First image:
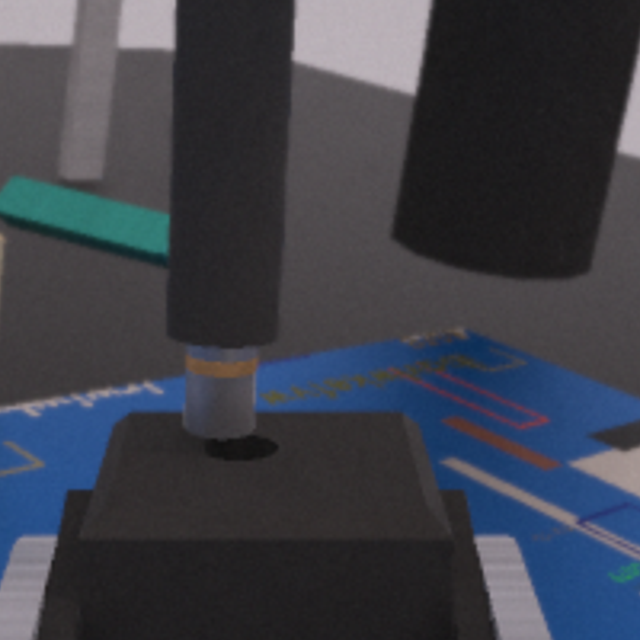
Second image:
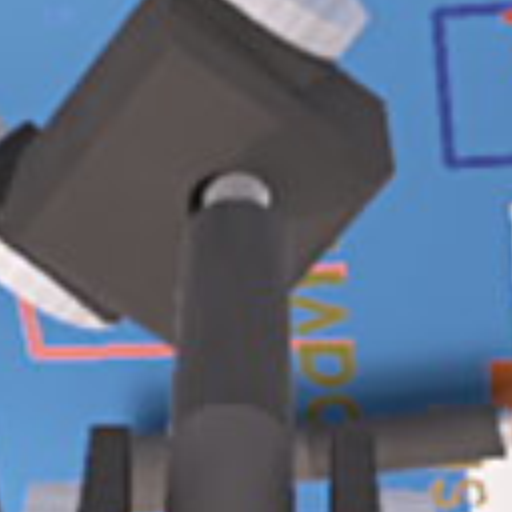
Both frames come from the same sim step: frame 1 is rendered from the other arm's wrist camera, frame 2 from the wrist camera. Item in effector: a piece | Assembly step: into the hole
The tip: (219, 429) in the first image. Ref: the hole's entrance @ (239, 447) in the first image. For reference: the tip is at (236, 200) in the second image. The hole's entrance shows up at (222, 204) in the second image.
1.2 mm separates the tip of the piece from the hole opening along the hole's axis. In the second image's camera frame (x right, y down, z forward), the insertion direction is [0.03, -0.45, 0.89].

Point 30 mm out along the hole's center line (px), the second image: (210, 418)
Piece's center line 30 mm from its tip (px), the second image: (231, 442)
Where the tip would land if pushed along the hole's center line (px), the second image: (237, 194)
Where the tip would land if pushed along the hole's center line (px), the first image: (219, 445)

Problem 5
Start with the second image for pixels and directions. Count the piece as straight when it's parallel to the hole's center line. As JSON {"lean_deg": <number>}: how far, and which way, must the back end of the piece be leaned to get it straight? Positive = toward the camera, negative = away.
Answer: {"lean_deg": 3}

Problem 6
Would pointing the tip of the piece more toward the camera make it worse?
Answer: Yes

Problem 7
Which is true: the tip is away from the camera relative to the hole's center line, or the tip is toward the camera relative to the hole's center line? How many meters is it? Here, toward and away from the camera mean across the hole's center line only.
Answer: Toward, 0.0009 m

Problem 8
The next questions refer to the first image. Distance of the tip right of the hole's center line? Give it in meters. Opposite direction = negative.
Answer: -0.0013
